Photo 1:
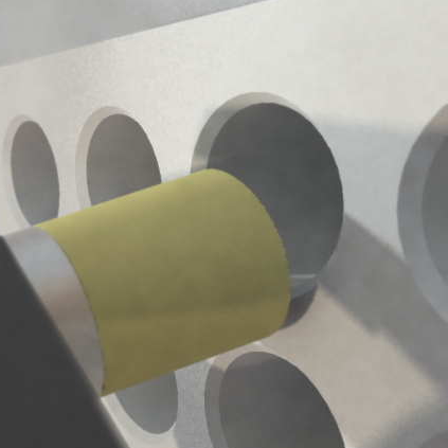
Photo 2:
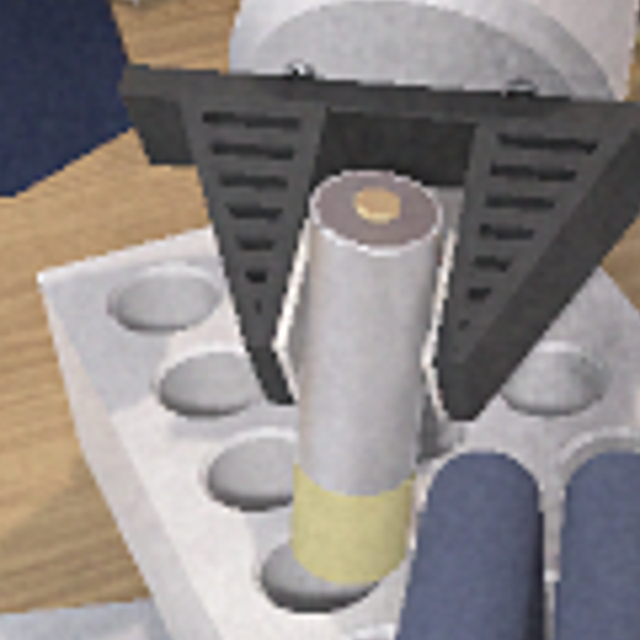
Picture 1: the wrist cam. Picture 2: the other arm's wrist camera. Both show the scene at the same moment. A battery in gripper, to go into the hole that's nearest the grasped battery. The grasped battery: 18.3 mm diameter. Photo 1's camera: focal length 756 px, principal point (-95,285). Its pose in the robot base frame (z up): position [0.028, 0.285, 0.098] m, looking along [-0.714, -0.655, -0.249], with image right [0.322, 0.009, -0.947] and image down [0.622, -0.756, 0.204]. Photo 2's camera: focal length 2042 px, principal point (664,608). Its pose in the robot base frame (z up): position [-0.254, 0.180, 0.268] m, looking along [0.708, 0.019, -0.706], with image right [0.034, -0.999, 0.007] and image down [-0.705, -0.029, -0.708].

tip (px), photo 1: (232,253)
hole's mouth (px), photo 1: (257,198)
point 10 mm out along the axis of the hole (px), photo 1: (172,216)
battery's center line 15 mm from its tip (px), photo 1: (99,299)
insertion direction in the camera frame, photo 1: [0.95, -0.20, 0.25]
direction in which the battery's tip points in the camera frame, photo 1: [0.94, -0.31, 0.12]
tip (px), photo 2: (348,544)
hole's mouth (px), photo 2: (318,566)
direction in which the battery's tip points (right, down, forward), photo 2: [-0.17, 0.68, 0.71]
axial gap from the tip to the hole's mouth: 3.0 mm
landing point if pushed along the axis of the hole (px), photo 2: (350,558)
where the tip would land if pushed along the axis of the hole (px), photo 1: (256,247)
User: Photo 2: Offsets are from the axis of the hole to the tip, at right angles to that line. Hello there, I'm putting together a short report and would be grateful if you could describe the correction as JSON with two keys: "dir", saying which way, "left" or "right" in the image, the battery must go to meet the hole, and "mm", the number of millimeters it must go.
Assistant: {"dir": "left", "mm": 5.1}
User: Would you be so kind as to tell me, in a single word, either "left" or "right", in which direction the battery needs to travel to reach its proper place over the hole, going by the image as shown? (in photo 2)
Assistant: left
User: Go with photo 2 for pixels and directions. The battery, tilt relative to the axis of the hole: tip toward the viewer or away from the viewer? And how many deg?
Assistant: away, 3°
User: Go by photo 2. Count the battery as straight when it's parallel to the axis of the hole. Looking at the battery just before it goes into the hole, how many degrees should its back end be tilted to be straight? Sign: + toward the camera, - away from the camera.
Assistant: -3°
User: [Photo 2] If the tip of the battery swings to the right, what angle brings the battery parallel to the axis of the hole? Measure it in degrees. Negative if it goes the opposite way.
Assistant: 9
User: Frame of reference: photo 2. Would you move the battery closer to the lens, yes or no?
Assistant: Yes
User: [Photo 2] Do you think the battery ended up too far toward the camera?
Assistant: No
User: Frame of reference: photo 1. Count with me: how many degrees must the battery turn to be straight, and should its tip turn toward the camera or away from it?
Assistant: 7 degrees, away from the camera.
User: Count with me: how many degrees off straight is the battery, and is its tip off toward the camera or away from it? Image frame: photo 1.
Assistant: 7 degrees, toward the camera.
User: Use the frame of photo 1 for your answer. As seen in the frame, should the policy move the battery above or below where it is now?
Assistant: Above
